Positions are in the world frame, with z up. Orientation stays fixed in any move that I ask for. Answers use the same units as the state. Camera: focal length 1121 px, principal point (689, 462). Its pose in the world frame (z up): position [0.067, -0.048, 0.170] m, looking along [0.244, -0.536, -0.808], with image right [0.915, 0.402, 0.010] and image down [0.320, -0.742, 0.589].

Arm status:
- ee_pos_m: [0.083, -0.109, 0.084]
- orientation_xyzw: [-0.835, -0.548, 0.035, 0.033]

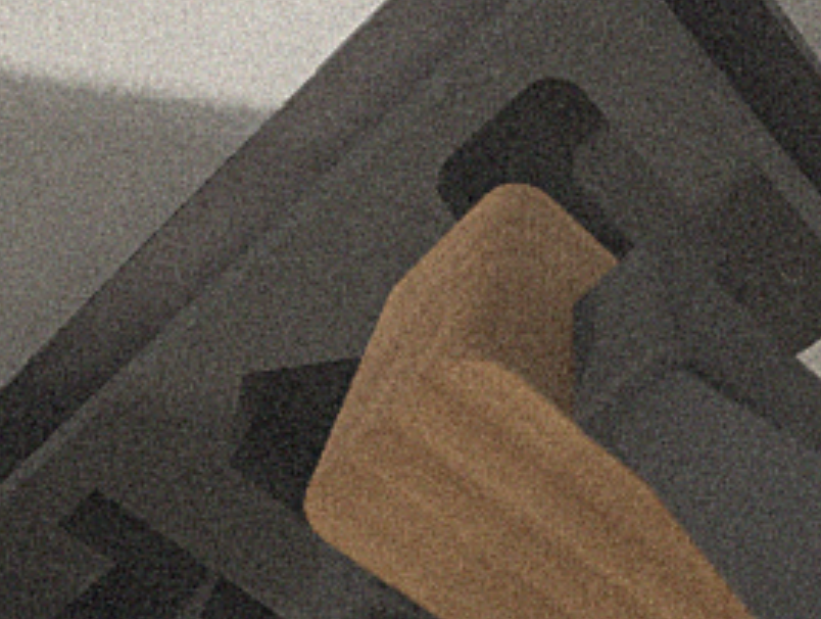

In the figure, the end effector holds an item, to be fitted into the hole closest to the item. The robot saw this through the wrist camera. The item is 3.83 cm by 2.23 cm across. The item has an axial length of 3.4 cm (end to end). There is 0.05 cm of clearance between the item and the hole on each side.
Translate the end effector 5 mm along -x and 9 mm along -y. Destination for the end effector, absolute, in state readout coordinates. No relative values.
[0.078, -0.118, 0.084]
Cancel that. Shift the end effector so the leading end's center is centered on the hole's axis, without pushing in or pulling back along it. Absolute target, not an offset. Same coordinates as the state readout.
[0.083, -0.109, 0.084]
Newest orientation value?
[-0.835, -0.548, 0.035, 0.033]
